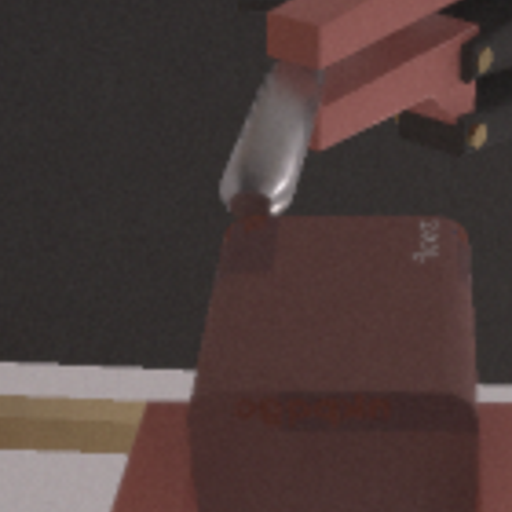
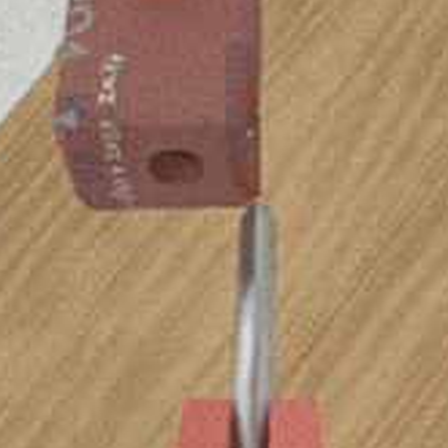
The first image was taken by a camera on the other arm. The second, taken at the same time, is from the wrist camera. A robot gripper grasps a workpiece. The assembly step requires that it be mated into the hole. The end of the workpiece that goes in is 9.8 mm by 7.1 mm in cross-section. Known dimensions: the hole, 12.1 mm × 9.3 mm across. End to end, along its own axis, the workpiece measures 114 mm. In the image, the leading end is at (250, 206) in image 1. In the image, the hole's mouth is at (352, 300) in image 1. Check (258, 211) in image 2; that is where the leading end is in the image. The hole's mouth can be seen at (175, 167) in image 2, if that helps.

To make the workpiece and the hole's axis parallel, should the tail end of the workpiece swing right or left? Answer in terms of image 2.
Right

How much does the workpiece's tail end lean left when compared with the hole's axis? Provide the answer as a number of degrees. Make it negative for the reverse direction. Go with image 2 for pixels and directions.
2

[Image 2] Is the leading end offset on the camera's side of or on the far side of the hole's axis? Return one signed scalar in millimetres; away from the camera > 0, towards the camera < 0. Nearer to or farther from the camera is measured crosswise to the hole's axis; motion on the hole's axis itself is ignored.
12.3

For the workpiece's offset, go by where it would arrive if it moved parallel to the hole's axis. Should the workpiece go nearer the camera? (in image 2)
Yes

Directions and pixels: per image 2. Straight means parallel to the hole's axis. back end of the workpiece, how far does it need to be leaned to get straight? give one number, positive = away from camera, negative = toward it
+4°

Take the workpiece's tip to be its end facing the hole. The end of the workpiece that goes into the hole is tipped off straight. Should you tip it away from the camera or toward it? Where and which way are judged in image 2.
toward

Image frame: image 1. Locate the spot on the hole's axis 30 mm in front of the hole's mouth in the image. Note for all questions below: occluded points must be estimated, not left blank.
(359, 192)

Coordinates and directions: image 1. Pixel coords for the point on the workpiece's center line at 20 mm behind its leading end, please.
(274, 140)

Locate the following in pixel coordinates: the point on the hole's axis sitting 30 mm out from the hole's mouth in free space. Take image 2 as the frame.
(169, 330)

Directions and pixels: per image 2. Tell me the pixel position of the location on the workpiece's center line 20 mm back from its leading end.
(254, 309)

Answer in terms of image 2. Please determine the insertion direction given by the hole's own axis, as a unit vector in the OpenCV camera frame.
[-0.02, -0.95, 0.30]

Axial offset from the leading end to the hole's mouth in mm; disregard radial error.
1.5 mm

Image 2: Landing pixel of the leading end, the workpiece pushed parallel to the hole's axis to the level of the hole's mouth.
(258, 204)

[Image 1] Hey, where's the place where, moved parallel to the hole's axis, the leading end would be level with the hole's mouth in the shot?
(249, 211)

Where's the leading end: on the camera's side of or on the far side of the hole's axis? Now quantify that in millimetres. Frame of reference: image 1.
11.9 mm to the camera's side

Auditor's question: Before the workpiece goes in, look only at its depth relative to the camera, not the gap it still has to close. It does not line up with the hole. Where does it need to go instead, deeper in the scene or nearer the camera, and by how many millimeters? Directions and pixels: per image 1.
Deeper in the scene, 11.9 mm
